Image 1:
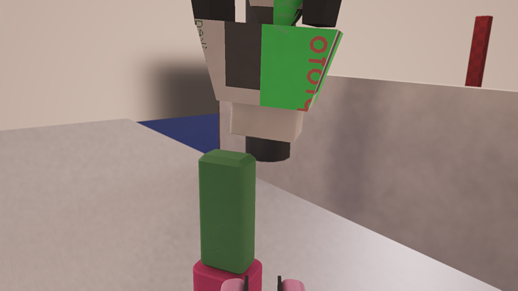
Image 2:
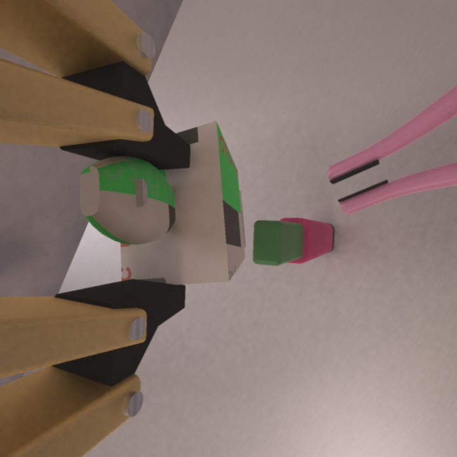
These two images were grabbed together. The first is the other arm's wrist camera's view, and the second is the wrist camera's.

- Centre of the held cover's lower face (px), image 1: (266, 132)
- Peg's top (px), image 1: (227, 154)
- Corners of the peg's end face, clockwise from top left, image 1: (203, 154), (215, 148), (250, 153), (240, 159)
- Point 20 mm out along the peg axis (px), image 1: (227, 93)
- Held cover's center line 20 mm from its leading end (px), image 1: (271, 75)
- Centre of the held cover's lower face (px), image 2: (223, 221)
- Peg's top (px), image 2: (265, 242)
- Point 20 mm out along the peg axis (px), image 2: (245, 244)
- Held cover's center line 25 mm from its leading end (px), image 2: (188, 213)
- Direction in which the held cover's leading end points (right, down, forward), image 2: [0.43, 0.08, 0.90]
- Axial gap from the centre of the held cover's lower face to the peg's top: 5 mm
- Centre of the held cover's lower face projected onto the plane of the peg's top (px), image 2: (228, 222)
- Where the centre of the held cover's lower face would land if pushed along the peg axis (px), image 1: (266, 145)
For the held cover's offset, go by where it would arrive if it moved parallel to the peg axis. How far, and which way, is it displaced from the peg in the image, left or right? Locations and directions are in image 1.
13 mm right
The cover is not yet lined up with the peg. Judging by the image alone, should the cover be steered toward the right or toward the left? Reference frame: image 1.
Toward the left
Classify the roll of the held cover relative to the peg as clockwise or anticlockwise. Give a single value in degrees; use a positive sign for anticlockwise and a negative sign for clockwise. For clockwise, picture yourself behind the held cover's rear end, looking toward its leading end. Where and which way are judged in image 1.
9
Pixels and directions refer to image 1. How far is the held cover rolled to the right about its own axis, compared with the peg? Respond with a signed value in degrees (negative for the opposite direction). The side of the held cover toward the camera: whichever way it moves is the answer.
9
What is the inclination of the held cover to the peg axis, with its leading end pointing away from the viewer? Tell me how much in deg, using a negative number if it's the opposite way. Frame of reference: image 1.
2
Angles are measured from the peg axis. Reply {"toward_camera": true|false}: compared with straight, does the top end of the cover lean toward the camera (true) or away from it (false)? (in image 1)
{"toward_camera": true}
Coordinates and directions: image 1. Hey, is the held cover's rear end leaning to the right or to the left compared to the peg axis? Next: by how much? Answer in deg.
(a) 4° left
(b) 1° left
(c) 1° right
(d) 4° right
d
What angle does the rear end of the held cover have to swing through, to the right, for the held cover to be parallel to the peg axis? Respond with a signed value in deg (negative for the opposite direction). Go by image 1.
-4
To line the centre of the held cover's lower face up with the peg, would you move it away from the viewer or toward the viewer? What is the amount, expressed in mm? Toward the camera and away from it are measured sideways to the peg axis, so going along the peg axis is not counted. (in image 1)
11 mm toward
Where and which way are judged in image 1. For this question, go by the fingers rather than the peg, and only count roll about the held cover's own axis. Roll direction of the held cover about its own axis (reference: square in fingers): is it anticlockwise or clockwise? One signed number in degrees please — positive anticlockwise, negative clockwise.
9
